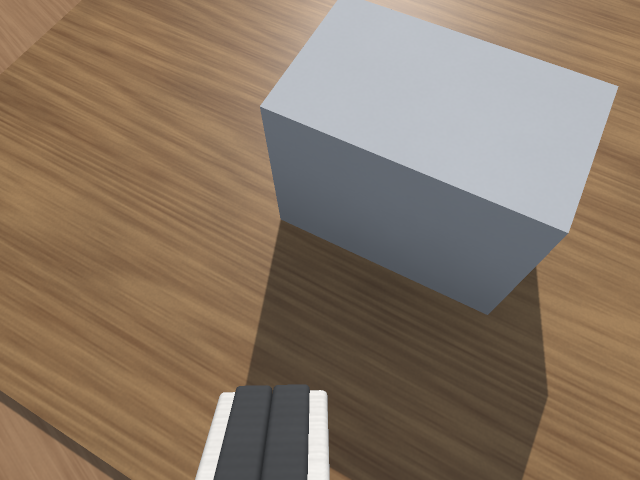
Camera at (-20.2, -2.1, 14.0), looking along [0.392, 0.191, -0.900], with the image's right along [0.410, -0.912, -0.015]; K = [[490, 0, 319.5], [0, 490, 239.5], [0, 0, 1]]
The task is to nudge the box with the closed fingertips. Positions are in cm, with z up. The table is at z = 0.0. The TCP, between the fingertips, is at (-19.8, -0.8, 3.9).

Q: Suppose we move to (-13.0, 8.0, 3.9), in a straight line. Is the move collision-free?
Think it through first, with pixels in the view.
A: Path of the gripper's tip: (275, 423) to (104, 56)
Height above the table: 3.9 cm to 3.9 cm
Nothing is in the way.
Answer: Yes

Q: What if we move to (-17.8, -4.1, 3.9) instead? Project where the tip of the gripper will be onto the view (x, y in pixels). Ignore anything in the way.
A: (469, 399)

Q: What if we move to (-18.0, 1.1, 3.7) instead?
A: (234, 310)
